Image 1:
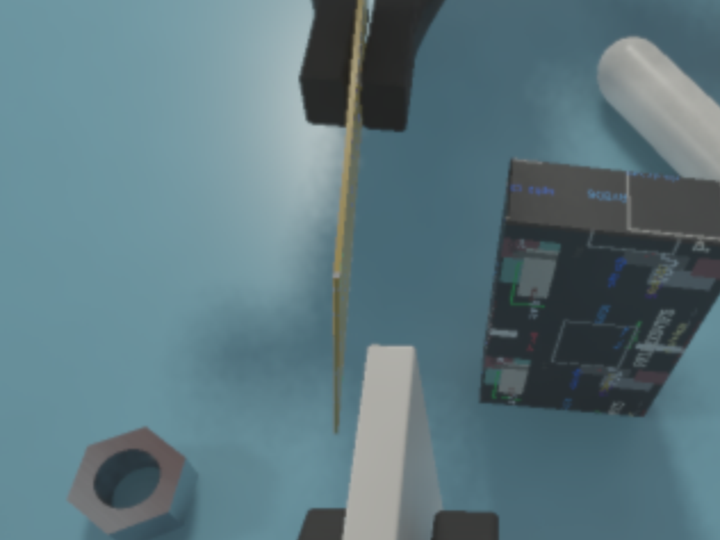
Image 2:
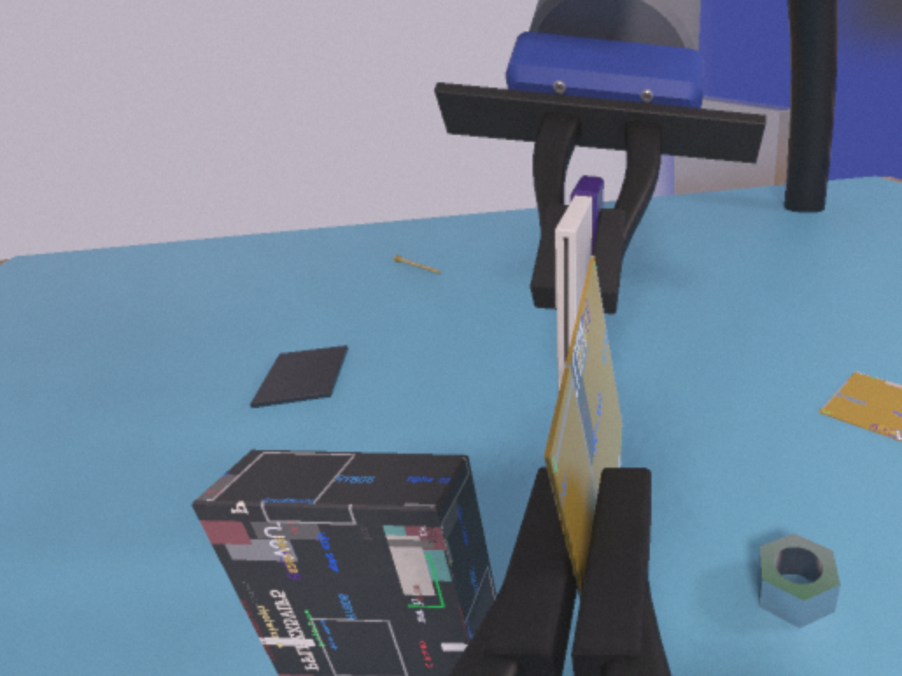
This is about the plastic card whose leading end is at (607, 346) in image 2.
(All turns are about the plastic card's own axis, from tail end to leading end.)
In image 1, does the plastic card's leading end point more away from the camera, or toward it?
Toward

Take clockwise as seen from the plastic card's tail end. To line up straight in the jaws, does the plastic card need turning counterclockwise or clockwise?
Clockwise
